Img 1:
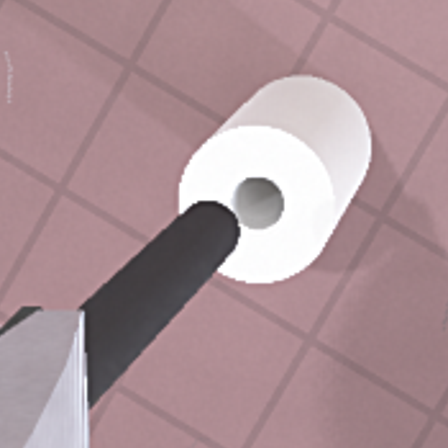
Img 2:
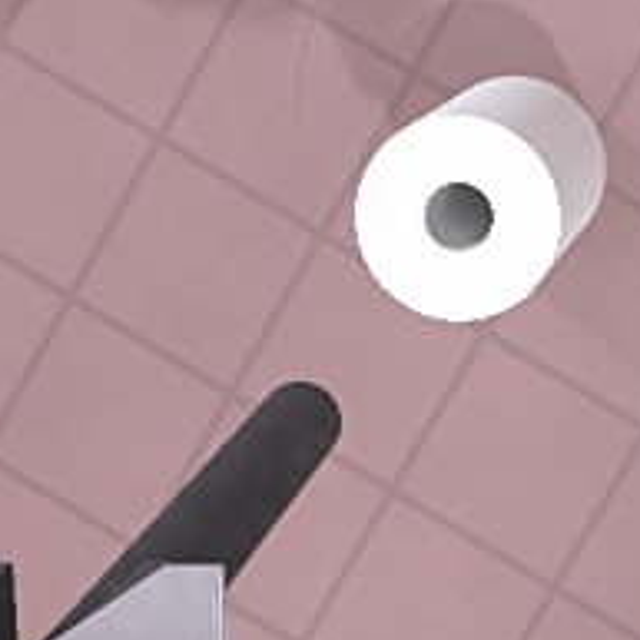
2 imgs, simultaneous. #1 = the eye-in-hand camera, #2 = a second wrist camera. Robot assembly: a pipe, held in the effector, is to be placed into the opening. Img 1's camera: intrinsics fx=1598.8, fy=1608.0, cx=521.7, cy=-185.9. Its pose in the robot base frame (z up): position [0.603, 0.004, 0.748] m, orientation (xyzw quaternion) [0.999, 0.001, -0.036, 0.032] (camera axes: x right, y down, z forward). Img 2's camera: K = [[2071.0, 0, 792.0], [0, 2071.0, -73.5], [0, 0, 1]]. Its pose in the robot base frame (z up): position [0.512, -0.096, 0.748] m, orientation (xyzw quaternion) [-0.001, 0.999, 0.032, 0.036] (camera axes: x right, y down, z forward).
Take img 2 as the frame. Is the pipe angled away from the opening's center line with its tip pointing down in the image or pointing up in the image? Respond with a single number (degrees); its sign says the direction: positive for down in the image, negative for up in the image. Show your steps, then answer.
Tip at (300, 422)
20 mm back along its center line: (225, 512)
If it were straight, that would be at (209, 511)
The difference has a component of 0.3 px down in the image
At about 14.52 px/mm, that's 0.3 / 14.52 = 0.0 mm
Its rear end leans asin(0.0 / 20) = 0° that way
So: 0

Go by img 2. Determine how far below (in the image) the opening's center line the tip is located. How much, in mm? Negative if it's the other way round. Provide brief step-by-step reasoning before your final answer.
Tip at (300, 422), opening at (457, 218)
Gap along the axis ≈ 35.8 mm
Pushed straight in, it lands at (417, 307)
Its miss has a component of 89.9 px down in the image
Scale that way ≈ 10.5 px/mm
Offset = 89.9 / 10.5 = 8.6 mm
So: +8.6

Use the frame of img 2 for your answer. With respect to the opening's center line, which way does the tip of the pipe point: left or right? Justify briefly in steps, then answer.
Tip at (300, 422)
20 mm back along its center line: (225, 512)
If it were straight, that would be at (209, 511)
The difference has a component of 16.0 px right
At about 14.5 px/mm, that's 16.0 / 14.5 = 1.1 mm
Its rear end leans asin(1.1 / 20) = 3° that way, so its tip points left
So: left
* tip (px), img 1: (209, 230)
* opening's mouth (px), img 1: (256, 204)
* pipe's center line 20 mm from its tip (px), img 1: (136, 304)
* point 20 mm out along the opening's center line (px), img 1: (213, 260)
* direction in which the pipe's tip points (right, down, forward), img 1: [0.13, -0.06, 0.99]
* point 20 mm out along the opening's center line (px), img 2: (402, 266)
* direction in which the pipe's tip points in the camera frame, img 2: [0.02, -0.07, 1.00]
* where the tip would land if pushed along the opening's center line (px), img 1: (287, 136)

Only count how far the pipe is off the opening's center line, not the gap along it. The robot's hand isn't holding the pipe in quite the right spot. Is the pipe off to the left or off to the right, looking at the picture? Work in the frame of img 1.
It's off to the right.

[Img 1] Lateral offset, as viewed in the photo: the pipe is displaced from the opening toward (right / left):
Right
